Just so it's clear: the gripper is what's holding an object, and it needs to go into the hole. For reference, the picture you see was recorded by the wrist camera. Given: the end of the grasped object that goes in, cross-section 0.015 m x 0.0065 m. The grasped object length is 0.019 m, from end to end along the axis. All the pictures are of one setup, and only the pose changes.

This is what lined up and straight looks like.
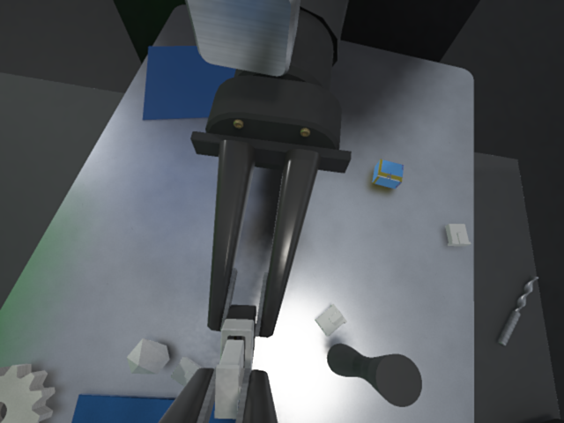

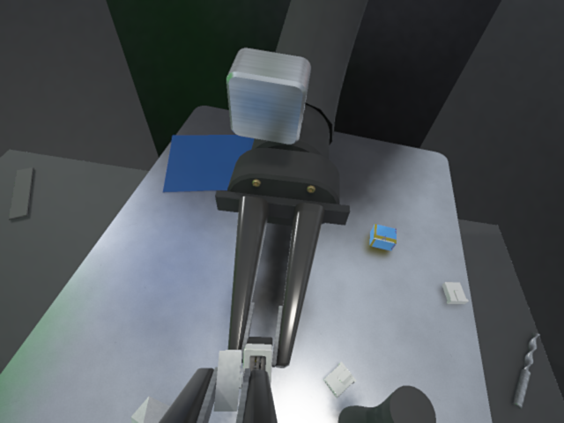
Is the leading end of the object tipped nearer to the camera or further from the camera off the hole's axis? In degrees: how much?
11° further

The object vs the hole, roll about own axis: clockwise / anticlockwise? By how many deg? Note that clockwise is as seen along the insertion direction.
0°

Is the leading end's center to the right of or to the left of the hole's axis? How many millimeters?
9.7 mm left

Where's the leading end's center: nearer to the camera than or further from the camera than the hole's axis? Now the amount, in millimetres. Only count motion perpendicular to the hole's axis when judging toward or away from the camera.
2.9 mm nearer
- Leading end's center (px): [231, 372]
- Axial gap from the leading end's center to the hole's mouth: 12.2 mm

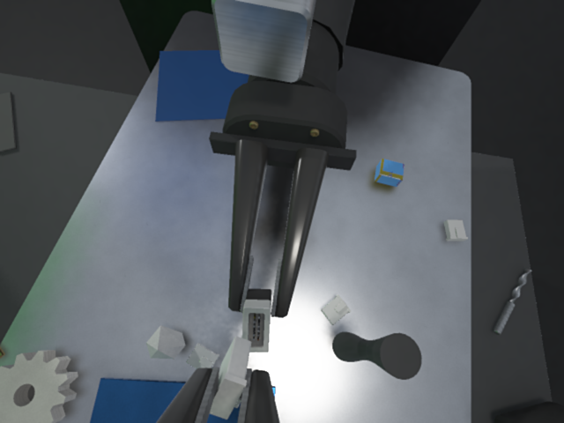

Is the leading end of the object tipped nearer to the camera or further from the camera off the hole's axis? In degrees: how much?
16° nearer

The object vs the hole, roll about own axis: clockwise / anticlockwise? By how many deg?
22° clockwise

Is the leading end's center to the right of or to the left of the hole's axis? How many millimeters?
6.0 mm left
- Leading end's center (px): [236, 352]
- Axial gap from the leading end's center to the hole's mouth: 17.1 mm

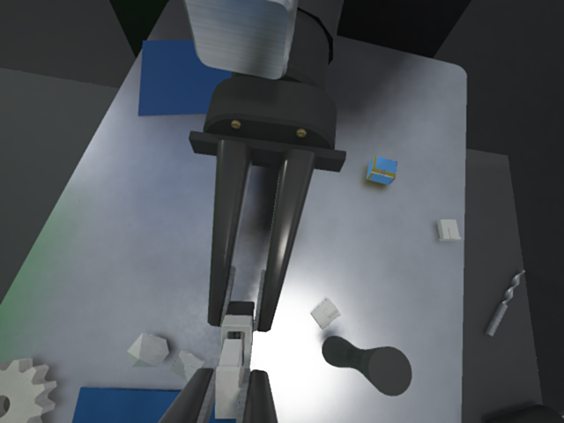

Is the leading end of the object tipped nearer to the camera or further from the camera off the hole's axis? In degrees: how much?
2° nearer

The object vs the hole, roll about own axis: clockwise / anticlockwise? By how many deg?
0°

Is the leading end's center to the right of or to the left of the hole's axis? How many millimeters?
0.3 mm left

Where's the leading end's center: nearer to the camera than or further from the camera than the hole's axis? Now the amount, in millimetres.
1.7 mm nearer
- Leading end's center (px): [233, 357]
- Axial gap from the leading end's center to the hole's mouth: 7.9 mm

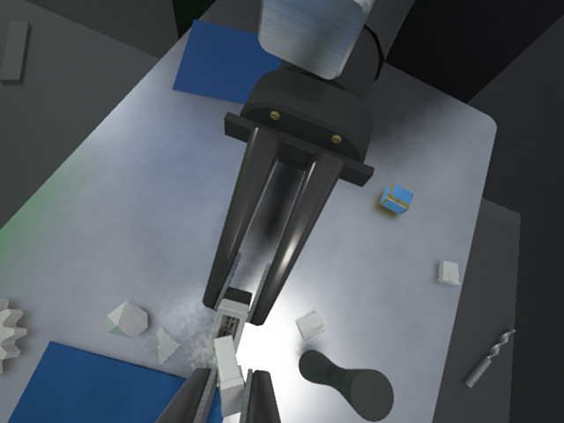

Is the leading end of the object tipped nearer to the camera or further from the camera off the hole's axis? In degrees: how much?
20° nearer

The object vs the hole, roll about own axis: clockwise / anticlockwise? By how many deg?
16° anticlockwise

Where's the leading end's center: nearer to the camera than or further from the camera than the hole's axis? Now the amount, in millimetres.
2.1 mm further
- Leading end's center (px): [223, 349]
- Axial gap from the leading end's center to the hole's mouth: 6.4 mm

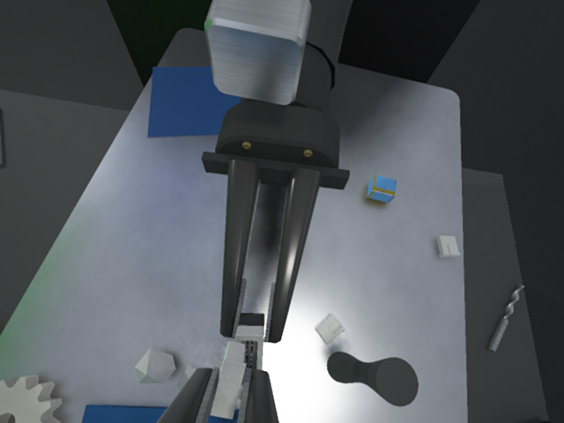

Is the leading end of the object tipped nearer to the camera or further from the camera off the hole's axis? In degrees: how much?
5° further

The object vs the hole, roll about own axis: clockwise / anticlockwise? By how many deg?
12° clockwise

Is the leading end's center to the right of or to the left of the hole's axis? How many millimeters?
6.3 mm left

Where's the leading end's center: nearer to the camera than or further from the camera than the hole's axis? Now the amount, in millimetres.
4.6 mm nearer
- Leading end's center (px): [231, 362]
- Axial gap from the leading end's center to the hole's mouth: 12.1 mm

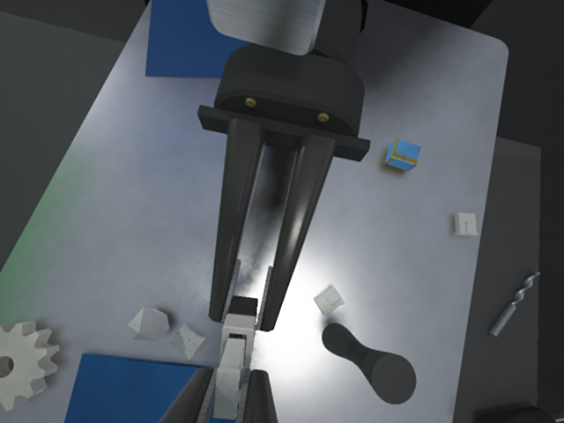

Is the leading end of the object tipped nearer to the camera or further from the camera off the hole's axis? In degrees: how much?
3° further

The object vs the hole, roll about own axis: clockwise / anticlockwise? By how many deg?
1° anticlockwise

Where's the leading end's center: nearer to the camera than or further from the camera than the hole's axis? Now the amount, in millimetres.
0.0 mm
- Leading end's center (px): [235, 356]
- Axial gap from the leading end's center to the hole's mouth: 2.7 mm

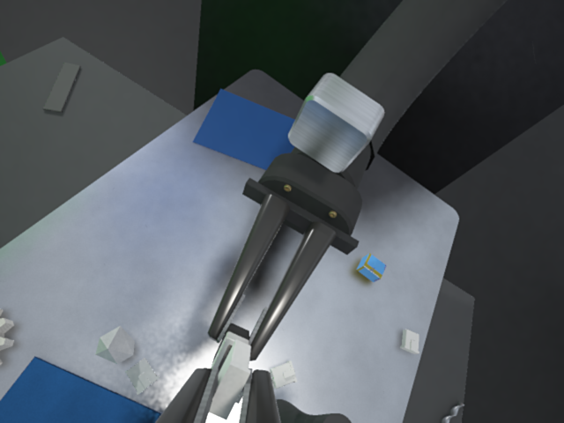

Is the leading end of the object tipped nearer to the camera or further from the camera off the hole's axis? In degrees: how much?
7° nearer

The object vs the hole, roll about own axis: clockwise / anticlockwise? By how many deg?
1° clockwise

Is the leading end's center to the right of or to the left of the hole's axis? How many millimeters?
2.5 mm right

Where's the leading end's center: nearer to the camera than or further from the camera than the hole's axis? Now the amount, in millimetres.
13.7 mm nearer
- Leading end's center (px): [234, 360]
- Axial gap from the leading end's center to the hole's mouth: 29.4 mm
